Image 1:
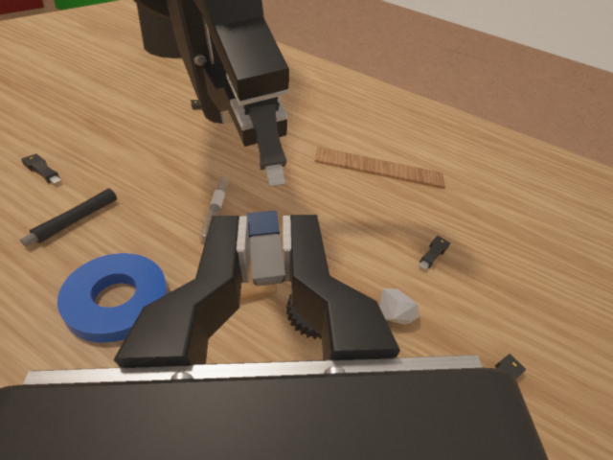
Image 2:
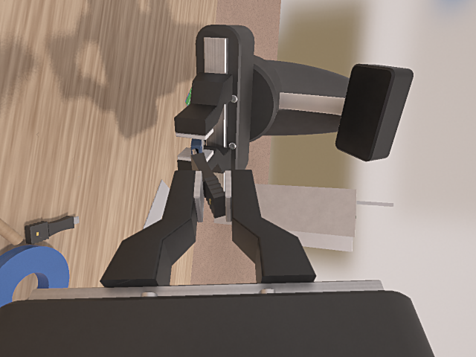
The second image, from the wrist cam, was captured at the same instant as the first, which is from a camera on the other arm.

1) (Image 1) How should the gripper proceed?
Tilt the grasped part's rear end 4.1° right and 18.8° to the far side, pivoting on its tip. Move the grasped part 6 mm left. Then guide it straight in.
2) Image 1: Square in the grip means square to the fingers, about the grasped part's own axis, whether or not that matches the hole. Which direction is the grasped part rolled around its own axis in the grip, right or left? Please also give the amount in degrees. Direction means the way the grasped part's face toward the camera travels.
0.1° right
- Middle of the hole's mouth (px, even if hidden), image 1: (262, 215)
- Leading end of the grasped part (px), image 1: (277, 185)
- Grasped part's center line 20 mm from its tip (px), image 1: (266, 130)
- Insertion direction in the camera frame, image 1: [0.15, 0.90, -0.42]
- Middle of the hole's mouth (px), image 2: (196, 154)
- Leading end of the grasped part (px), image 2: (194, 153)
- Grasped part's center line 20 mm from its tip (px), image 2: (205, 177)
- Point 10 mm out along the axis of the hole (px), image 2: (195, 163)
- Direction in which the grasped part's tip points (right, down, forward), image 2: [-0.37, -0.59, 0.72]
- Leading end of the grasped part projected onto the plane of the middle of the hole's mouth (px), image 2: (195, 143)
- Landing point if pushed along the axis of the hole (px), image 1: (281, 213)
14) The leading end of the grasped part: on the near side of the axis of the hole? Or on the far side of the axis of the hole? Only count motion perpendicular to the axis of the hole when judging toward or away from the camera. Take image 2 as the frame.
Near side
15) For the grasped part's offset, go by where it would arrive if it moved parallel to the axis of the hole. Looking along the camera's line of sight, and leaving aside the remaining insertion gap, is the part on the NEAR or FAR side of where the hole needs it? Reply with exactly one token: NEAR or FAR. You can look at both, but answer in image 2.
NEAR
